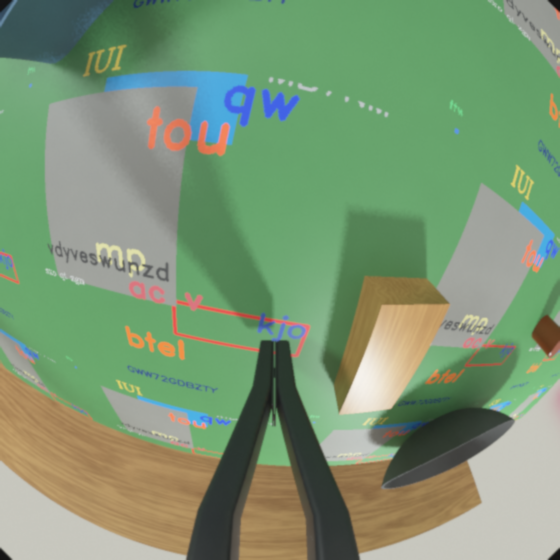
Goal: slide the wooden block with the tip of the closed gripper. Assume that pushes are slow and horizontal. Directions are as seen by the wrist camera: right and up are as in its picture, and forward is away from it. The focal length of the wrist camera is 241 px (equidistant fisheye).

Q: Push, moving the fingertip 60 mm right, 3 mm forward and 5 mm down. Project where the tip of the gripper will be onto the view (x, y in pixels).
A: [379, 356]

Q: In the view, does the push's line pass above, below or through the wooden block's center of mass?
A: Through it

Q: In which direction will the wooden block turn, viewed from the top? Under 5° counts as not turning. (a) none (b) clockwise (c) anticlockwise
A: a
